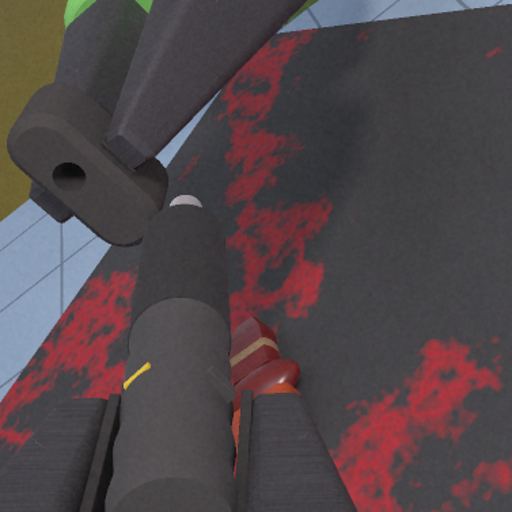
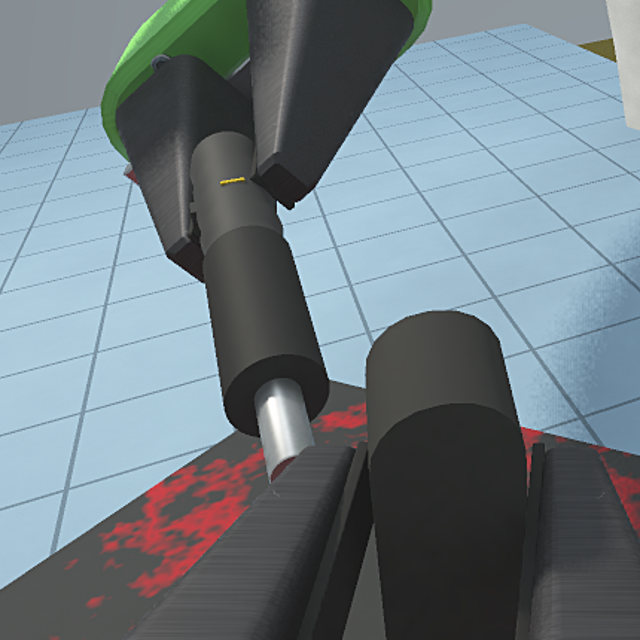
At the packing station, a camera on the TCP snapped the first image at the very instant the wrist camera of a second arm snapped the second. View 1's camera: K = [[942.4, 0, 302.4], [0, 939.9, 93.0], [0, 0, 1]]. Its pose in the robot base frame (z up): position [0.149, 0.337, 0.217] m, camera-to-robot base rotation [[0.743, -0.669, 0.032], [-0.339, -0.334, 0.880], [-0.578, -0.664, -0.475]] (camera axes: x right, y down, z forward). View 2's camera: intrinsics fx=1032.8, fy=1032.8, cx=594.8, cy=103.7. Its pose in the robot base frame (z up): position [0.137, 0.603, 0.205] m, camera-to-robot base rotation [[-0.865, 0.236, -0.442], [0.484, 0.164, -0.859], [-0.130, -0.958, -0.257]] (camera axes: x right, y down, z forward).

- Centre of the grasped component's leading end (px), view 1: (185,210)
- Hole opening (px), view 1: (69,177)
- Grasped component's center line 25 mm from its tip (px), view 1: (182,269)
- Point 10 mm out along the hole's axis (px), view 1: (57,203)
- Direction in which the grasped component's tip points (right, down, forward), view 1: [-0.10, -0.25, 0.96]
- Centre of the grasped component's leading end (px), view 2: (295,474)
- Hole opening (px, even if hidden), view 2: (440,410)
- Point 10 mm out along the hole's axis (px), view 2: (432,355)
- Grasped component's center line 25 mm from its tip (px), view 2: (267,349)
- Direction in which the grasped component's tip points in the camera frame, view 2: [0.39, 0.41, -0.82]
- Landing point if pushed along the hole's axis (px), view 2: (291,549)
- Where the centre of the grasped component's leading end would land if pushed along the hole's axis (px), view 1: (192,178)

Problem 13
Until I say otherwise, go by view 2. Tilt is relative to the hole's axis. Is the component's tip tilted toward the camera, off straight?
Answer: No.

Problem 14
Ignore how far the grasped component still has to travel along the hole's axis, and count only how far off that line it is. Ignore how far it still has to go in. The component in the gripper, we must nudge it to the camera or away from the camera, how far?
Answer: To the camera, 16.7 mm.

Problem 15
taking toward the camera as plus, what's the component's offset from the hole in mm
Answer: -16.7 mm

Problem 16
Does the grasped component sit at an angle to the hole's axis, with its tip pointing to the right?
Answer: Yes

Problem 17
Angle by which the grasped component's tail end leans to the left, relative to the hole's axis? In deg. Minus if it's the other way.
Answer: +10.5

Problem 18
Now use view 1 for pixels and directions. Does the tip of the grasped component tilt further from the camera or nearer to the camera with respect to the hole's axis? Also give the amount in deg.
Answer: 10.6° further

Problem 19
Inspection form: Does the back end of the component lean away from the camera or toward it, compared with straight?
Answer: The back end leans 10.6° toward the camera.
